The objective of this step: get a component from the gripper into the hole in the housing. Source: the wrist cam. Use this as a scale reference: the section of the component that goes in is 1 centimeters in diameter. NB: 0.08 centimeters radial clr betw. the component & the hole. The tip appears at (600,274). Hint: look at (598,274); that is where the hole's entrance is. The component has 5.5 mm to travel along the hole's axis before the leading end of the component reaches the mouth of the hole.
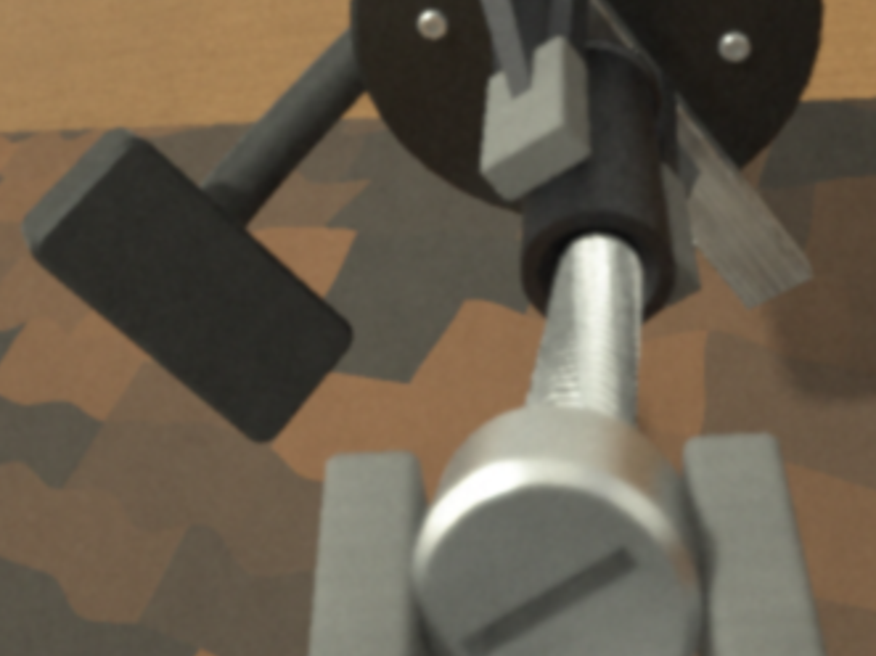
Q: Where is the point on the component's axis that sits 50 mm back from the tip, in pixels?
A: (569,489)
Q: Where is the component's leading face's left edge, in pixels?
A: (560,275)
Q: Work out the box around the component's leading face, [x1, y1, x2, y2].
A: [560, 235, 641, 313]
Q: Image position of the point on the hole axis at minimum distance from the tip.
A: (599,304)
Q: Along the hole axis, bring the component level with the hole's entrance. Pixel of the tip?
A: (599,245)
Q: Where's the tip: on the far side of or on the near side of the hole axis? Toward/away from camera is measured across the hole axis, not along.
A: Near side
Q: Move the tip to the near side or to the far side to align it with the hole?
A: Far side
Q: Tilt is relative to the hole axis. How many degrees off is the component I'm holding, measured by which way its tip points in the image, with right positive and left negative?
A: 4°
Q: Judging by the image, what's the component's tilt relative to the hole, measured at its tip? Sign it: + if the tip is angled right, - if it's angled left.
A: 4°
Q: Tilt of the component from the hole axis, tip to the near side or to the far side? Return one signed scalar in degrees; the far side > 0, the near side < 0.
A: 21
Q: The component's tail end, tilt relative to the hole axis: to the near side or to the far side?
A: Near side
